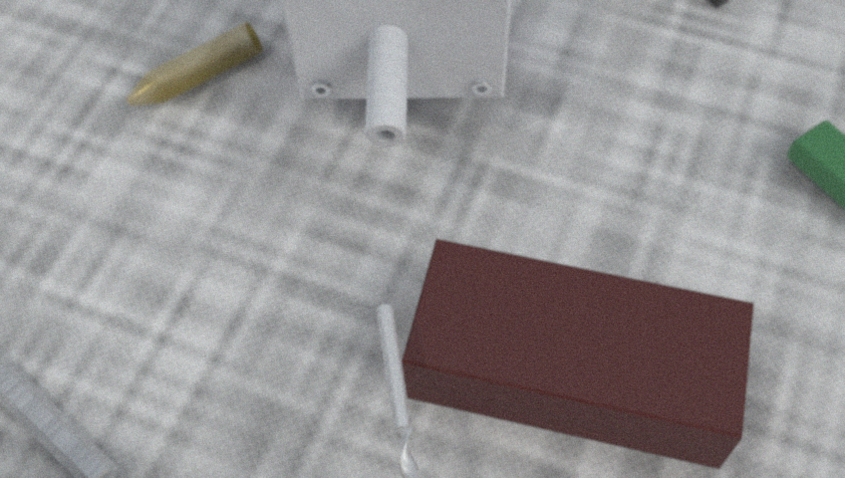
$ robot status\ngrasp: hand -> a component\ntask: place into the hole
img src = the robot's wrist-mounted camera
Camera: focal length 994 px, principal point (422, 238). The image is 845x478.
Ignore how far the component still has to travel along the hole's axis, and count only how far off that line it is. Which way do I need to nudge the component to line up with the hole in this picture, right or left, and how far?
Left, 1 mm
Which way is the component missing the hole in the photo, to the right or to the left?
It's missing it to the right.
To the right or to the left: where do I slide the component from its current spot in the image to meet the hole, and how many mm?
To the left, 1 mm
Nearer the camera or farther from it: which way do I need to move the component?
Nearer the camera.
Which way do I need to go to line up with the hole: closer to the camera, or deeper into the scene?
Closer to the camera.
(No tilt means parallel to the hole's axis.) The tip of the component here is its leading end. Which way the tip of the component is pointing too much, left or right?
It points too much to the left.
